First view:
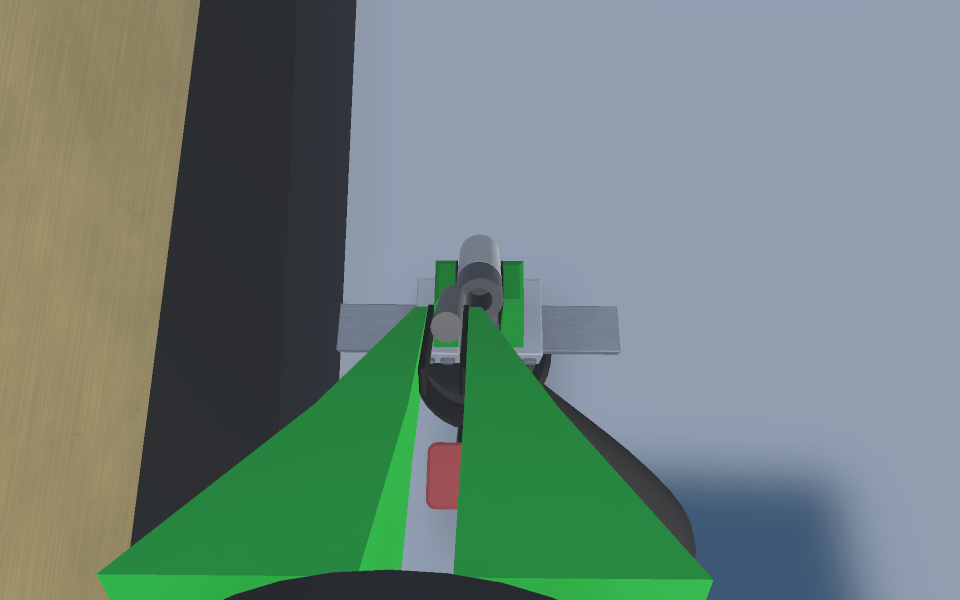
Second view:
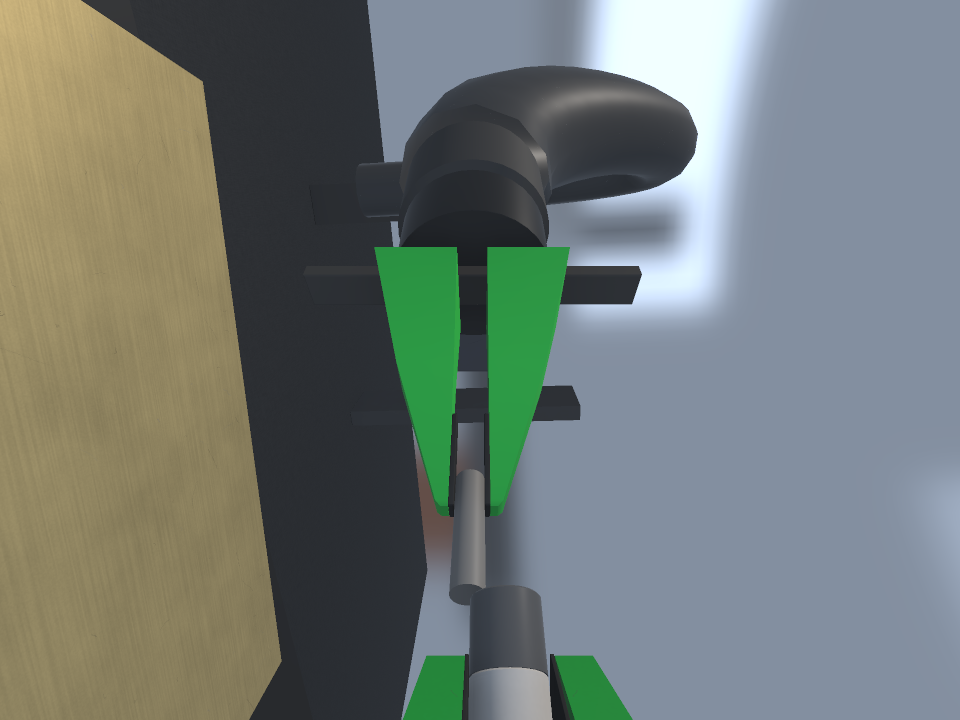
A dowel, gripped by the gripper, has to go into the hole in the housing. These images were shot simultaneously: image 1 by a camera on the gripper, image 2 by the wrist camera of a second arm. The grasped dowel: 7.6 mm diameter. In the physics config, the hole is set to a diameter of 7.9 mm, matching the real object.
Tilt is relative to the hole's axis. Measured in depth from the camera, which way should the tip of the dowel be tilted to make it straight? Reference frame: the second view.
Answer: Away from the camera

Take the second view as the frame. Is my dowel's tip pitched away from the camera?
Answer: No.

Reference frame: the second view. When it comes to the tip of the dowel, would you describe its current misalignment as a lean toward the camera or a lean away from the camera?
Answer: Toward

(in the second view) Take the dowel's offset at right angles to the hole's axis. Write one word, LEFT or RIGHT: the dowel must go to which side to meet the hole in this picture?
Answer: RIGHT

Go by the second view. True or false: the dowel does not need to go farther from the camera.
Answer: True

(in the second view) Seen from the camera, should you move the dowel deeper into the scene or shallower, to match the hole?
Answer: Shallower
